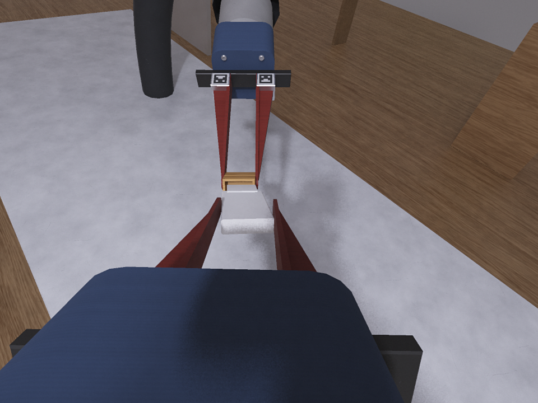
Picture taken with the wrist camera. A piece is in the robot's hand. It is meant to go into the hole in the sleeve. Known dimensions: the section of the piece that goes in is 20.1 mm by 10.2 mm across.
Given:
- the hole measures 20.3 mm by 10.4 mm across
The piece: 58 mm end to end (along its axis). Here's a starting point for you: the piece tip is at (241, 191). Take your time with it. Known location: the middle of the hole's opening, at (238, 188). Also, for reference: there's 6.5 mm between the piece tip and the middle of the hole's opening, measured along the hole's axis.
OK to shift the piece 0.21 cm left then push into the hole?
Not yet. Tilt the piece's back end 8.4° left, pivoting on its tip. Turn it 2.1° counterclockwise, as seen from its back end. Then make that move, and slide it straight in.
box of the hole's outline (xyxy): [224, 181, 252, 195]
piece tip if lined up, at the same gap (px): (238, 190)
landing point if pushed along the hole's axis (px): (241, 188)
